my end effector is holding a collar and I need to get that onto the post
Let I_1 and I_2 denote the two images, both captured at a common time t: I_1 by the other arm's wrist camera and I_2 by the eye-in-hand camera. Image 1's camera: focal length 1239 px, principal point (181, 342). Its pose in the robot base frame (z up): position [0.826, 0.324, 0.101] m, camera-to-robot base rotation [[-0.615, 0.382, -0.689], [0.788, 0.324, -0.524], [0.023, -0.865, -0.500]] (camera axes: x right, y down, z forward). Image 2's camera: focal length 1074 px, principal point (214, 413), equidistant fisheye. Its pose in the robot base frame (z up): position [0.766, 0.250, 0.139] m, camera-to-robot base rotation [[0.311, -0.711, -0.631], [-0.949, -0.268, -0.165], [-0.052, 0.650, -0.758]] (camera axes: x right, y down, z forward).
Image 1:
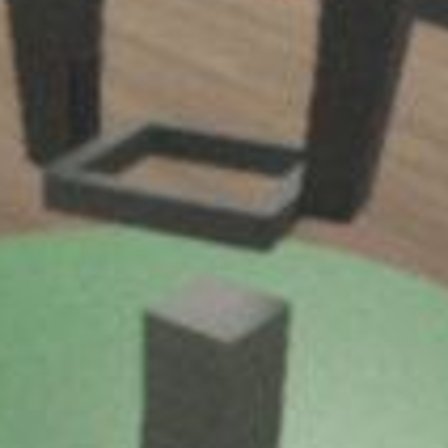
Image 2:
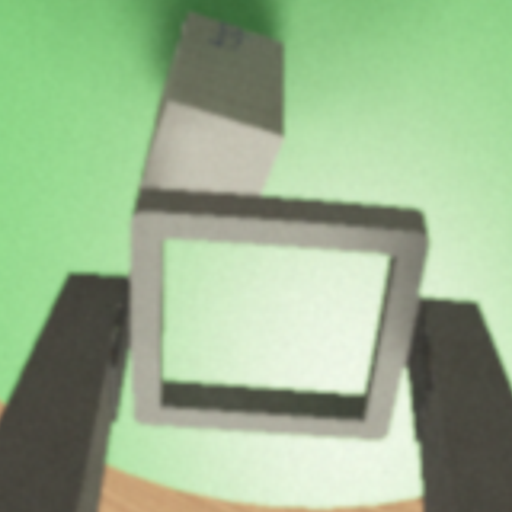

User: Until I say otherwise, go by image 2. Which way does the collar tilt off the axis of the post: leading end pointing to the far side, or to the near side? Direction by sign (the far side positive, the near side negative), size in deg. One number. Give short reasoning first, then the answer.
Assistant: Leading end at (271, 308)
10 mm back along its center line: (270, 362)
If it were straight, that would be at (270, 357)
The difference has a component of 5.0 px to the far side
At about 6.83 px/mm, that's 5.0 / 6.83 = 0.7 mm
Its tail end leans asin(0.7 / 10) = 4° that way, so its leading end points to the near side
Final answer: -4

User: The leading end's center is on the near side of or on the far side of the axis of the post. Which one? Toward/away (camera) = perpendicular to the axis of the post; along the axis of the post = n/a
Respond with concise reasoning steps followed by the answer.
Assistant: Image 2: leading end at (271, 308), post at (208, 169)
Image 1: leading end at (196, 195), post at (217, 305)
Let g be the gap along the axis, d the offset away from image 2's camera, and s the offset to the right in image 2
s ≈ 8.8 mm
In image 2 it looks 15.9 mm out along the axis: 0.47 g + 0.88 d - 0.06 s = 15.9
In image 1 it looks 15.5 mm out along the axis: 0.88 g + 0.45 d + 0.16 s = 15.5
Solving: g = 8.9 mm, d = 13.9 mm
Final answer: Far side

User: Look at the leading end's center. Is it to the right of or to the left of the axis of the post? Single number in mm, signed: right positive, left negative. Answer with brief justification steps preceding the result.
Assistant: Leading end at (271, 308), post at (208, 169)
Gap along the axis ≈ 9.0 mm
Pushed straight on, it lands at (272, 268)
Its miss has a component of 70.1 px right
Scale that way ≈ 7.94 px/mm
Offset = 70.1 / 7.94 = 8.8 mm
Final answer: 8.8

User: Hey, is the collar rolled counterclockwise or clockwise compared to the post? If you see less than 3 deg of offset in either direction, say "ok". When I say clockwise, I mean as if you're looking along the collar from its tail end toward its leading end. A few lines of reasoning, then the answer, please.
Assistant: Across its leading end, its midline runs from (135, 299) to (405, 318)
Matched to the post, that would run from (140, 270) to (395, 344)
So it's rolled about 15° counterclockwise
Final answer: Counterclockwise

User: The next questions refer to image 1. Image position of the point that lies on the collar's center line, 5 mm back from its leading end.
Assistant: (198, 162)

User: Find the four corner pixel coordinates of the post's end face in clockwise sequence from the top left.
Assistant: (141, 307), (206, 270), (292, 302), (229, 343)

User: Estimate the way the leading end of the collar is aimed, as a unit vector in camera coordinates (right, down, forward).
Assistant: [-0.05, 0.90, 0.44]

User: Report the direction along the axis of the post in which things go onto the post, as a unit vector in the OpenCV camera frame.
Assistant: [-0.02, 0.87, 0.50]

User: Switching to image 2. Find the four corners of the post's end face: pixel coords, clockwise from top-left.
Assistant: (168, 100), (284, 137), (245, 234), (134, 201)

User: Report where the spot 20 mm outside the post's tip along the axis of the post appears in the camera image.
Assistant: (197, 256)

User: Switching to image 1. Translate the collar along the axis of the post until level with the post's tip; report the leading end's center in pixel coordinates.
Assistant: (194, 252)
